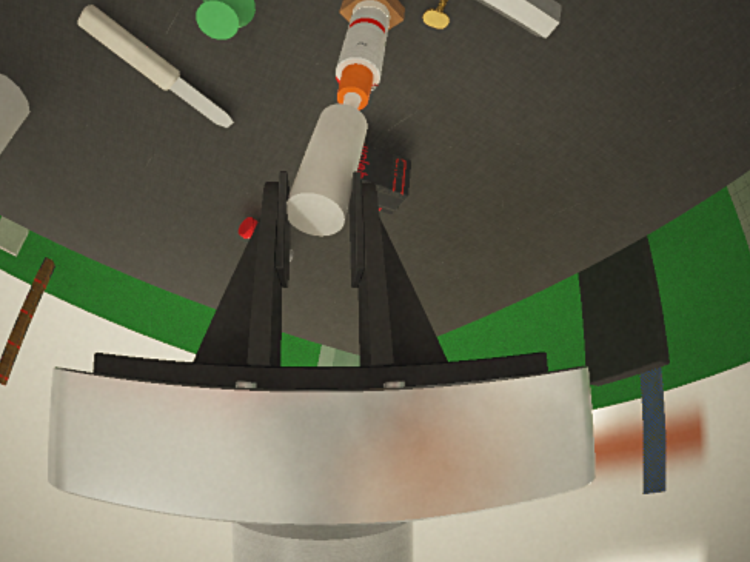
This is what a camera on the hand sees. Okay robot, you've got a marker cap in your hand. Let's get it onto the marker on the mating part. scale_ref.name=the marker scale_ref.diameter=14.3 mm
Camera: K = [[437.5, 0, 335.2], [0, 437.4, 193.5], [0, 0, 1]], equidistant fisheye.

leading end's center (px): [343, 123]
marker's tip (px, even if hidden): [348, 115]
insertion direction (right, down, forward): [0.17, -0.79, 0.59]
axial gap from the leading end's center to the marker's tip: 0.0115 m
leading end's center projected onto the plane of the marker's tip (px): [347, 103]
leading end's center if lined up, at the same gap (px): [344, 135]

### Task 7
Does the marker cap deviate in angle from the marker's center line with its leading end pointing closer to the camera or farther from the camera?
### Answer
farther

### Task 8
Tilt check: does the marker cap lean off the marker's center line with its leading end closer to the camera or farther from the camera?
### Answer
farther

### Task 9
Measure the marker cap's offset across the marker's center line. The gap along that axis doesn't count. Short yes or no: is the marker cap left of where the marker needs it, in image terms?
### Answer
Yes

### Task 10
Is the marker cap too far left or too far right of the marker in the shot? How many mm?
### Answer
Left, 1.3 mm

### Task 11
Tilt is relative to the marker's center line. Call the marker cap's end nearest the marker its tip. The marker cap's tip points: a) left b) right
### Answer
b

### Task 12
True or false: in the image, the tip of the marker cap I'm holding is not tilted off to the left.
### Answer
True

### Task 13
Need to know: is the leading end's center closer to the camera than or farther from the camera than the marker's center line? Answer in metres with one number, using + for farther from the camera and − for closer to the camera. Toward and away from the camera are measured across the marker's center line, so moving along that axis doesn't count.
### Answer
-0.0061

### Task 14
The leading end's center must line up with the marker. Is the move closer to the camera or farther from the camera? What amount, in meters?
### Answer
farther, 0.0061 m
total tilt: 9°
